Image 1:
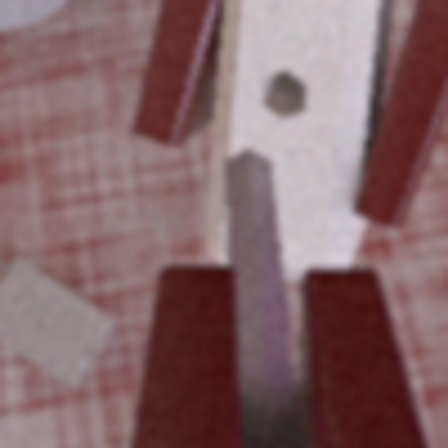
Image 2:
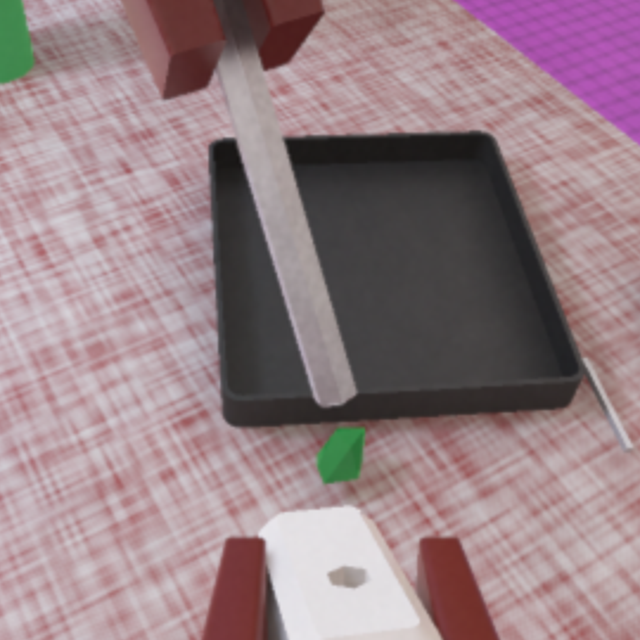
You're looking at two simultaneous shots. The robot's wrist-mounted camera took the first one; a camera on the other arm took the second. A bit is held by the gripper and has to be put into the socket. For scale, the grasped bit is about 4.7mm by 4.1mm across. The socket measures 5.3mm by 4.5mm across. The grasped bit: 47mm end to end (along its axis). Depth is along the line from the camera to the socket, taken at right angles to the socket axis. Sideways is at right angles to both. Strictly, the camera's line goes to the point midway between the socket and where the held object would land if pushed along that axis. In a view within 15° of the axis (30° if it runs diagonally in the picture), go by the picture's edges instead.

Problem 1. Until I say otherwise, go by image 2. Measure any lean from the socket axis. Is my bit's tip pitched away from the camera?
Yes.
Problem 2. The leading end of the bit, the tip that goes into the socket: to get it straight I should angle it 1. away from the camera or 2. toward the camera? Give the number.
2
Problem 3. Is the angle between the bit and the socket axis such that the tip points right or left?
right
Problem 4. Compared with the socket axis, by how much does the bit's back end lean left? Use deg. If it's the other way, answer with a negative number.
15
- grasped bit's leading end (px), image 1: (247, 171)
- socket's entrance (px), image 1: (284, 94)
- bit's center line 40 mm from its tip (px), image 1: (267, 430)
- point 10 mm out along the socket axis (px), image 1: (262, 129)
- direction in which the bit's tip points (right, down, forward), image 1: [0.00, -0.19, 0.98]
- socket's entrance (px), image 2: (349, 576)
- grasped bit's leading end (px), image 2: (336, 398)
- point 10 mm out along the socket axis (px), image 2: (347, 491)
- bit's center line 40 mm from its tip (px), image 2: (224, 20)
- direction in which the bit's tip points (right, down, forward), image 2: [0.28, 0.94, 0.21]
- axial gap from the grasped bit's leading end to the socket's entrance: 20.7 mm
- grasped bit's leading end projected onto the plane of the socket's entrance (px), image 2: (340, 579)
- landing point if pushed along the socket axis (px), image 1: (295, 94)
